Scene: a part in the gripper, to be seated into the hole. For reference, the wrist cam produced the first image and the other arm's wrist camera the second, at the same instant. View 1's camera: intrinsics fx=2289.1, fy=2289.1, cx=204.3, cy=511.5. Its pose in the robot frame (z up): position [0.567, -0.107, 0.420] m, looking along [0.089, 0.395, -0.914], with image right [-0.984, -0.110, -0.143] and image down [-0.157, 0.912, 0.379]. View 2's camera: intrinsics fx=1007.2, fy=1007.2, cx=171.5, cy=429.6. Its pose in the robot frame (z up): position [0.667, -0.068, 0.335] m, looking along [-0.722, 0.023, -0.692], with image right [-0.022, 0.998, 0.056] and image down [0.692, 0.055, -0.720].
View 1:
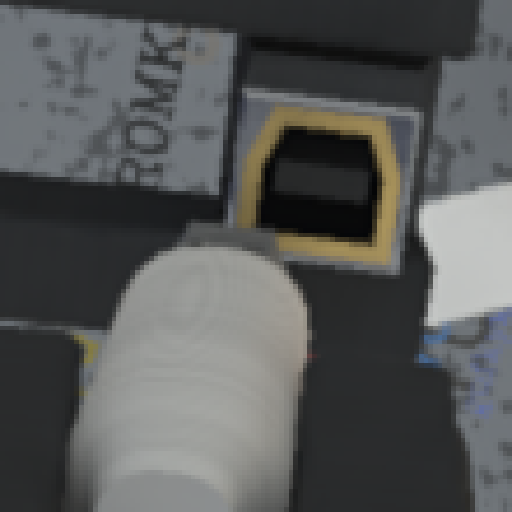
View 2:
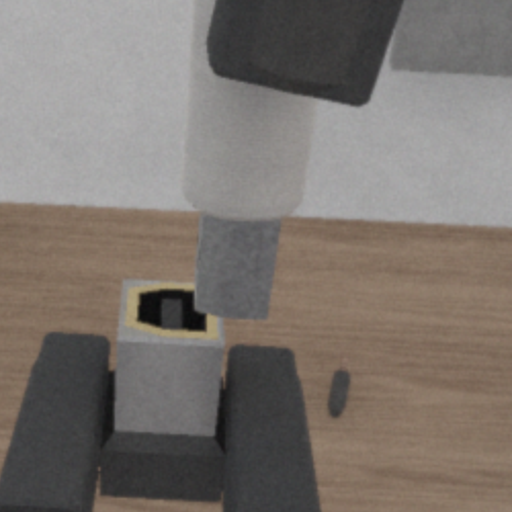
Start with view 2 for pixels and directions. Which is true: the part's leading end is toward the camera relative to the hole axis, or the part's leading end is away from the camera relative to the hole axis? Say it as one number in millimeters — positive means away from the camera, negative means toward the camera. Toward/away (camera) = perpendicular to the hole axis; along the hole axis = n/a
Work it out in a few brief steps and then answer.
View 2: tip at (229, 298), hole at (172, 309)
View 1: tip at (227, 277), hole at (321, 184)
Let g be the gap along the axis, d the offset away from view 2's camera, and s the offset to the right in view 2
s ≈ 6.0 mm
In view 2 it looks 1.5 mm out along the axis: 0.83 g + 0.55 d - 0.02 s = 1.5
In view 1 it looks -5.4 mm across the axis (right is positive): 1.0 d - 0.05 s = -5.4
Solving: g = 5.3 mm, d = -5.1 mm
Answer: -5.1
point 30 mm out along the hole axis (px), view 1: (302, 321)
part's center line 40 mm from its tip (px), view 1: (170, 508)
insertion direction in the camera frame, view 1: [0.08, -0.39, 0.92]
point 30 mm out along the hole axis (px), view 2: (191, 36)
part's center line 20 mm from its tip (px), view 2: (250, 113)
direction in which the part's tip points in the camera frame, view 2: [-0.06, 0.76, 0.65]
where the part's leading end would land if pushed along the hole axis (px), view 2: (224, 340)
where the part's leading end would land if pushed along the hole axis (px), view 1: (233, 254)

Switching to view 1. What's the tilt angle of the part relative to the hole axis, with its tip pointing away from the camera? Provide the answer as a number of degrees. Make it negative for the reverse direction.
0
